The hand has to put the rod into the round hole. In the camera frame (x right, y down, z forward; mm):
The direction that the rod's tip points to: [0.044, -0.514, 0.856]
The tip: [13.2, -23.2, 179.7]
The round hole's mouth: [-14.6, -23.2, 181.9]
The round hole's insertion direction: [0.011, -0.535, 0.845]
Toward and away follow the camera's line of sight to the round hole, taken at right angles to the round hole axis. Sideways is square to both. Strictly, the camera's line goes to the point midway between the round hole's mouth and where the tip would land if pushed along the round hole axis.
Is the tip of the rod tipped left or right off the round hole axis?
right
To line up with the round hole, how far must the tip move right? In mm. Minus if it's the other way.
-27.7
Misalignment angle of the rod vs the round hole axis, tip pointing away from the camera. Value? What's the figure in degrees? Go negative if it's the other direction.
1
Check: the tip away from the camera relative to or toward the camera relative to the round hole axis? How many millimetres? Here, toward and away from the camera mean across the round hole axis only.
toward, 2.1 mm
